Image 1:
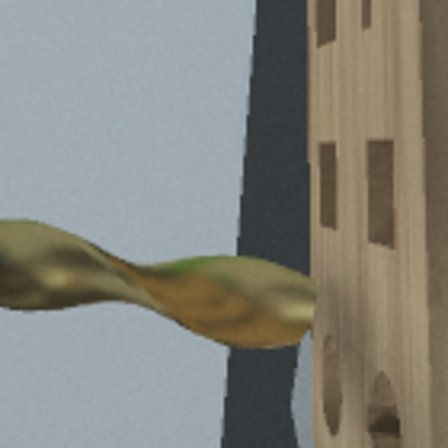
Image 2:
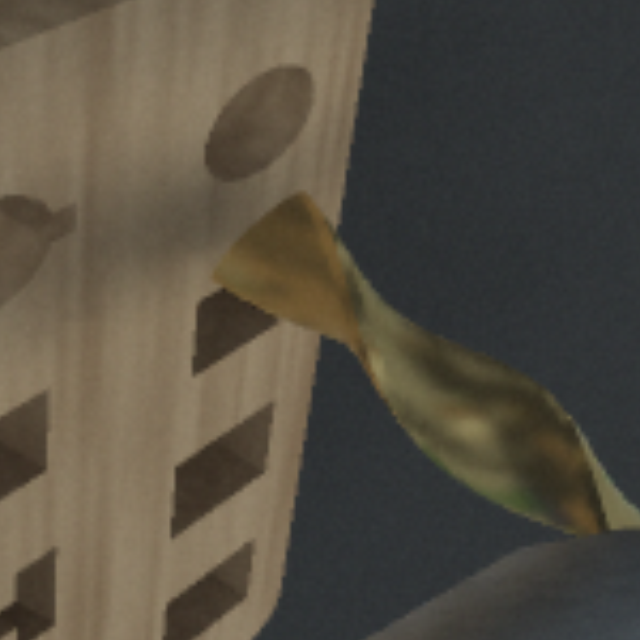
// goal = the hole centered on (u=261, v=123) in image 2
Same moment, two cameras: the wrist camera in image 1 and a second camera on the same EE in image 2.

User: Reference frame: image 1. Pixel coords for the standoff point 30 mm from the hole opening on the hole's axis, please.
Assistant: [69, 372]
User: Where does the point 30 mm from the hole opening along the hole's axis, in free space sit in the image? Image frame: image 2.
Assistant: [586, 325]
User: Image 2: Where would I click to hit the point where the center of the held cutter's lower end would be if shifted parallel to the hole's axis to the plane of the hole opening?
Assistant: [222, 213]
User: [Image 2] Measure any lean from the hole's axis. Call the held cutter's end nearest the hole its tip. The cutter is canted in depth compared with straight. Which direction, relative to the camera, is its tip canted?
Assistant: Toward the camera
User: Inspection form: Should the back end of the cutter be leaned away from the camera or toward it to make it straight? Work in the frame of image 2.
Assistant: The back end should be leaned 3° toward the camera.
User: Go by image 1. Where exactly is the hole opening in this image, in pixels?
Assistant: [330, 384]
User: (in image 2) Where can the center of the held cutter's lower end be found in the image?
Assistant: [259, 236]
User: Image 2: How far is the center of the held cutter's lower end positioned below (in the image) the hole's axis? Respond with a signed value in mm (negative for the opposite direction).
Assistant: 7.7
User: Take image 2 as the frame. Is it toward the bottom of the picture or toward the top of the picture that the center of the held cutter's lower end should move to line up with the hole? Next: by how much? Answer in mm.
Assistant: 7.7 mm up
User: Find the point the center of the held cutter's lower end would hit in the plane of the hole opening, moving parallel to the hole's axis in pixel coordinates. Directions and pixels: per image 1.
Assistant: [335, 314]
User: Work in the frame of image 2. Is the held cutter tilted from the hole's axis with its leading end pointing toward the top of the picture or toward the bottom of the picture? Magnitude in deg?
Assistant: 8° up
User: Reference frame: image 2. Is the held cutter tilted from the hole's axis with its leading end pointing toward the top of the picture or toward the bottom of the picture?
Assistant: up
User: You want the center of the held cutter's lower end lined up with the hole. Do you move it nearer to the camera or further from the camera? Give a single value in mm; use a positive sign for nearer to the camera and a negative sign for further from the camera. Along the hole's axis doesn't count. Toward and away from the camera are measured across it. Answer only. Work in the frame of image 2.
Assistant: 4.2
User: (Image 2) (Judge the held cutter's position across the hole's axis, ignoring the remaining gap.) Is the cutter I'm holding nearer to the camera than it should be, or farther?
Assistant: It's farther than it should be.
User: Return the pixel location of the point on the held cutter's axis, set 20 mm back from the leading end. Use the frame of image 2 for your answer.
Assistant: [453, 395]
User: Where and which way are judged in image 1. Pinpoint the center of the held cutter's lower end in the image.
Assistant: [305, 312]
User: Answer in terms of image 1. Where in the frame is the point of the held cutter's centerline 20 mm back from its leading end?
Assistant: [132, 283]
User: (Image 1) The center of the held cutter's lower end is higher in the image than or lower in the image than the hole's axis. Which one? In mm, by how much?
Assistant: 7.7 mm higher
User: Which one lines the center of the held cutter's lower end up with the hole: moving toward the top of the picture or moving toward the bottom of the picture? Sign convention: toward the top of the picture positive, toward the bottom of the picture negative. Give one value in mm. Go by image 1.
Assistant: -7.7
